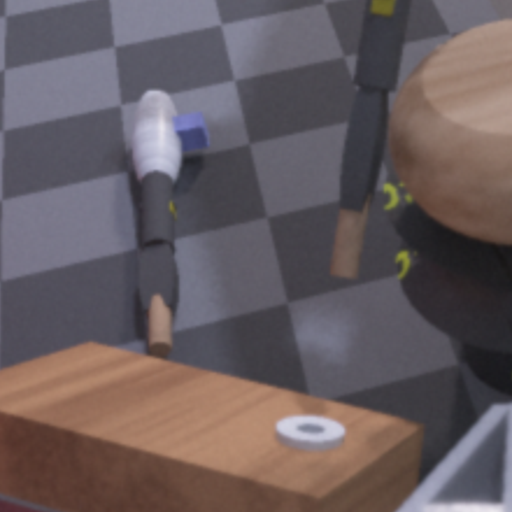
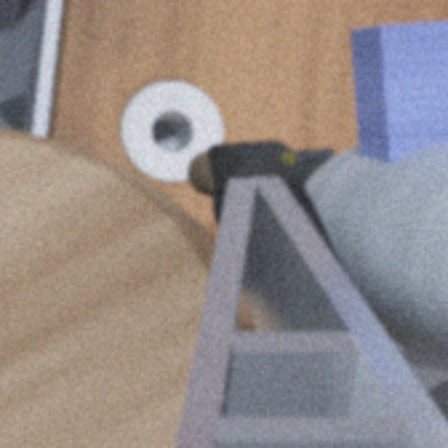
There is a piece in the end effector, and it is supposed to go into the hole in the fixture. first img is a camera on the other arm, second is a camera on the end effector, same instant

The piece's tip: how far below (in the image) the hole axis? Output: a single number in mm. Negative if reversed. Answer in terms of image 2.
6.8
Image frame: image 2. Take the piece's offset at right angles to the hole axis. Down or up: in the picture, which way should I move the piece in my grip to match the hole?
up
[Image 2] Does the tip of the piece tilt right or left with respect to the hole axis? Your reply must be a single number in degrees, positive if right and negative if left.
1
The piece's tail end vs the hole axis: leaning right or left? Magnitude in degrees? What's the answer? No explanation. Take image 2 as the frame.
Left, 1°
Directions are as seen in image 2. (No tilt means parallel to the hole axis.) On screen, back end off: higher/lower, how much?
Lower, 9°
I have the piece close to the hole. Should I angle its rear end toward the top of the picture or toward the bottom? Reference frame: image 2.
Top
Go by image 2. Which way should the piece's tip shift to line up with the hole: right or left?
Right
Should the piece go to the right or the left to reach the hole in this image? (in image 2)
The right
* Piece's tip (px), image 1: x=343, y=275
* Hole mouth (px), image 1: x=310, y=428
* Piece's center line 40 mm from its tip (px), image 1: x=385, y=22
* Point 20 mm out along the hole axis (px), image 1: x=322, y=306
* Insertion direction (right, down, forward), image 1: [-0.14, 0.96, 0.25]
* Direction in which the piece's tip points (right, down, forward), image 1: [-0.18, 0.98, 0.10]
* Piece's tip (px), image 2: x=209, y=172
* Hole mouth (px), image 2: x=172, y=131
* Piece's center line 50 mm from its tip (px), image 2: x=340, y=213
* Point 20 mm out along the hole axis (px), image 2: x=206, y=105
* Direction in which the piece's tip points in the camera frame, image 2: [0.05, 0.01, 1.00]
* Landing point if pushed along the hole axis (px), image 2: x=168, y=194
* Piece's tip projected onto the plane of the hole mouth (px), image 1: x=329, y=416
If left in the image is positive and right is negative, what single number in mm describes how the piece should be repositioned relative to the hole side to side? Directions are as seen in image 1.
+2.7 mm
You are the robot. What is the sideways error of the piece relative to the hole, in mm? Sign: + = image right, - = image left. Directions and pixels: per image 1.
+2.7 mm
